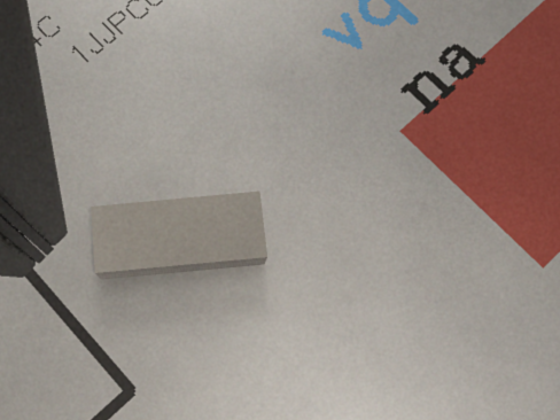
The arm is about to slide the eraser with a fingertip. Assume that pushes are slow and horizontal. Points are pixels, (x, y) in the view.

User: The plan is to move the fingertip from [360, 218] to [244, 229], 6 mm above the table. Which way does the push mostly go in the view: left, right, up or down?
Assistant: left

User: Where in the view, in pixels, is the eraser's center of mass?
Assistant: [179, 236]

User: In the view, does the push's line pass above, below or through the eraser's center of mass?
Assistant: Through it

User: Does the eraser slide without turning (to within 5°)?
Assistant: Yes.
